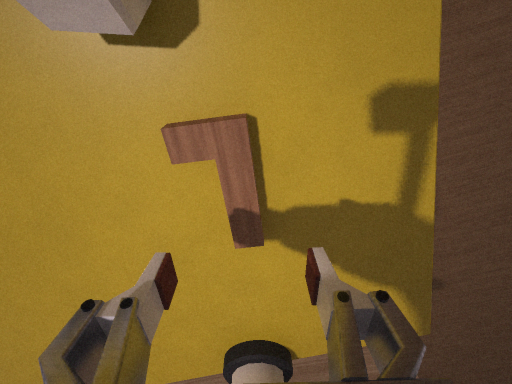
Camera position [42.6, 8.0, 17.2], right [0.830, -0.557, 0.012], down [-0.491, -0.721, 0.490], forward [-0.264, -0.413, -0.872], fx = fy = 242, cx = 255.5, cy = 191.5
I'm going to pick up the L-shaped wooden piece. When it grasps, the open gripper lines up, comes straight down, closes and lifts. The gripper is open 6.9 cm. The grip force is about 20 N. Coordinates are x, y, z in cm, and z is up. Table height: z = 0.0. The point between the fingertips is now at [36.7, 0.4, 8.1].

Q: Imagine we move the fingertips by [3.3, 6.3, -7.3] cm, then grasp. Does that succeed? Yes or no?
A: No

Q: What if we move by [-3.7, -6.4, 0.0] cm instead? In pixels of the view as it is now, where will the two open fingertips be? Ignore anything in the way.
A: [200, 345] and [302, 342]

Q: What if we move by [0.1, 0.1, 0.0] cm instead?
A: [174, 265] and [306, 261]

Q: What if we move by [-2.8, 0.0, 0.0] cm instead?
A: [137, 287] and [261, 283]

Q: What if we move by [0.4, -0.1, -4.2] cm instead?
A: [197, 218] and [299, 214]

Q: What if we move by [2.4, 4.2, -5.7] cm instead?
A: [182, 143] and [291, 139]

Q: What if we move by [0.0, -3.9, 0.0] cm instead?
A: [220, 305] and [337, 302]

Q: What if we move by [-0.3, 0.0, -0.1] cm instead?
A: [171, 267] and [300, 263]
